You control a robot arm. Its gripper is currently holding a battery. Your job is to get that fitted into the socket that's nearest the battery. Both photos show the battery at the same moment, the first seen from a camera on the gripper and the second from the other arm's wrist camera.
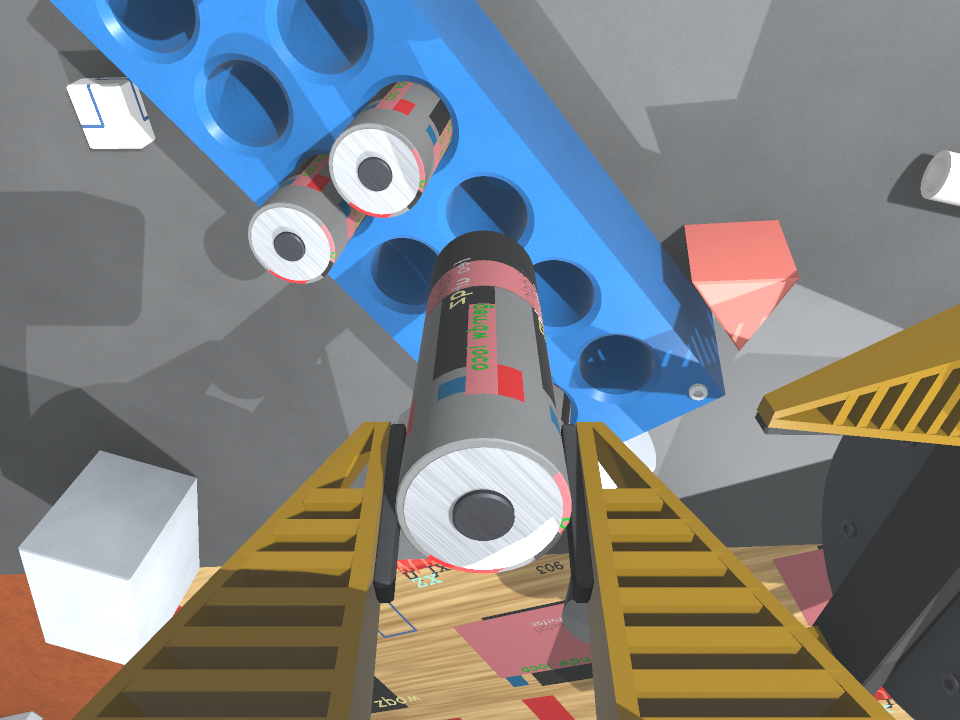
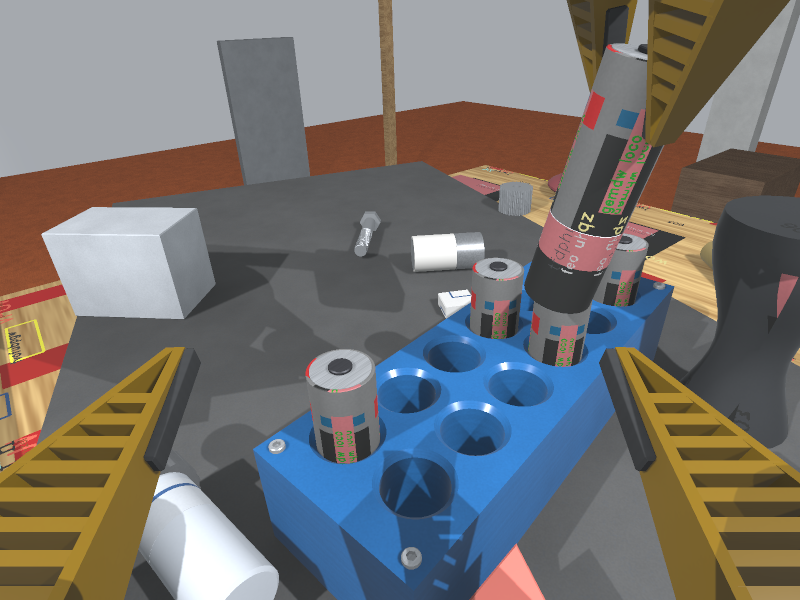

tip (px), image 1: [483, 278]
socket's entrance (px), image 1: [485, 218]
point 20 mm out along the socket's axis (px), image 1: [471, 256]
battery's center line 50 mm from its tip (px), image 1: [483, 417]
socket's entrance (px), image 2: [518, 382]
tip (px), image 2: [556, 293]
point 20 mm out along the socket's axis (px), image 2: [523, 338]
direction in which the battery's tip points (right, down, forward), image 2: [-0.12, 0.78, 0.61]
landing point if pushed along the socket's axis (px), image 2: [541, 392]
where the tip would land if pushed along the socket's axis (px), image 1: [509, 196]
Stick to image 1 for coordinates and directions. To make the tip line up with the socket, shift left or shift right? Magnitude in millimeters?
left, 4.1 mm
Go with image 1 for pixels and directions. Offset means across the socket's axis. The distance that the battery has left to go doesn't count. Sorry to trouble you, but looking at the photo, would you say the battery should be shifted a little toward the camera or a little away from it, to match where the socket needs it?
away
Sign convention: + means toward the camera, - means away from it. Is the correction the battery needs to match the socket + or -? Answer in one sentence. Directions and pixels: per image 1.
The correction is -.
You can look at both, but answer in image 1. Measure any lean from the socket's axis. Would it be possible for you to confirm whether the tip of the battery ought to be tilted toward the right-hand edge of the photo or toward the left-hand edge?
It ought to be tilted toward the right-hand edge.
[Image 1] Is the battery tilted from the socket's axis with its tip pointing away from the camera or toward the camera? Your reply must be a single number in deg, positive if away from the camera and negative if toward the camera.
10
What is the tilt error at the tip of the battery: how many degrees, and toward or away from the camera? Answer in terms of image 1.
10° away from the camera
